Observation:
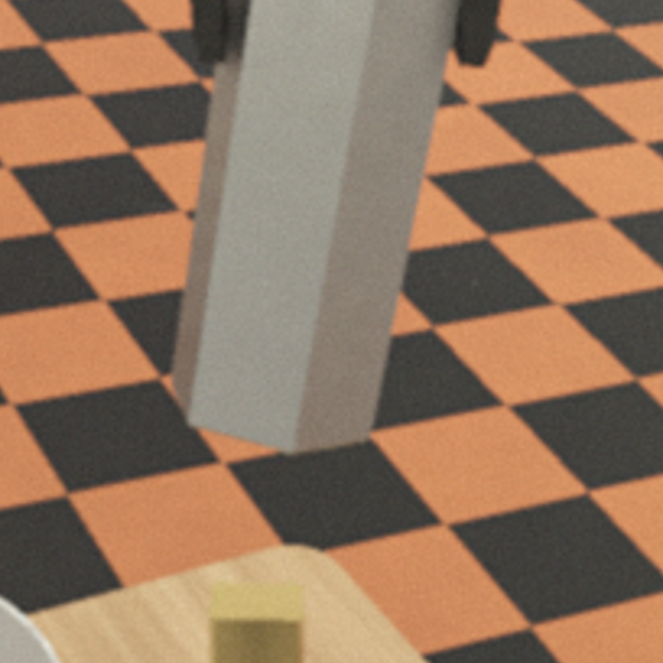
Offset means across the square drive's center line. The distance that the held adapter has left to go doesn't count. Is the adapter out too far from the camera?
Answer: Yes
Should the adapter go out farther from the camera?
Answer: No
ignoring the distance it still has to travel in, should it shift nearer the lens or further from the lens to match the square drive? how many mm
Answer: nearer the lens, 10.2 mm
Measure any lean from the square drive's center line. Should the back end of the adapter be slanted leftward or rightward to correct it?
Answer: It should be slanted leftward.
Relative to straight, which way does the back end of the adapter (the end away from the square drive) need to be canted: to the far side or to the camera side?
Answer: Far side
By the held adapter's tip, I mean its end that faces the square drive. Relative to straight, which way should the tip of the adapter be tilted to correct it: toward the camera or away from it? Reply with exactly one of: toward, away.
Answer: toward
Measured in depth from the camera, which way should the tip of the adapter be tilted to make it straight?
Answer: Toward the camera
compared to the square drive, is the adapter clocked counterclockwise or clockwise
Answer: counterclockwise
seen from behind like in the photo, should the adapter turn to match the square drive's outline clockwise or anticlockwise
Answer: clockwise
